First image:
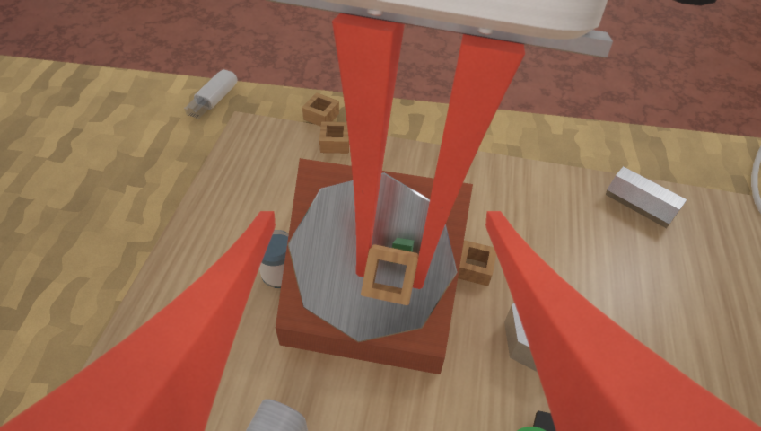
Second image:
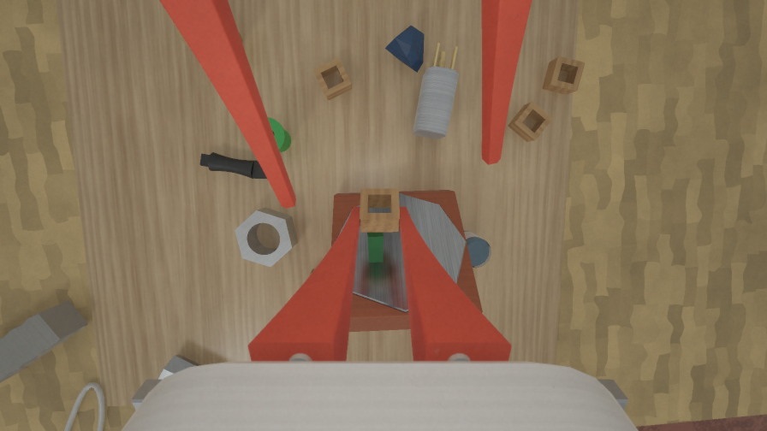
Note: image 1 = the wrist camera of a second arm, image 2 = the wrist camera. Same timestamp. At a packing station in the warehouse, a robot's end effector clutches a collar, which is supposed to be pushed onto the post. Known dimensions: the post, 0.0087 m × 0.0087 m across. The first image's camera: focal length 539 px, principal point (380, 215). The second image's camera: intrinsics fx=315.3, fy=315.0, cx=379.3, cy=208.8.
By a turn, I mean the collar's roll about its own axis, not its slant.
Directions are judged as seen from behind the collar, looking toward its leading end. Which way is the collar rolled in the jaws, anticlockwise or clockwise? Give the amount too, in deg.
0 deg
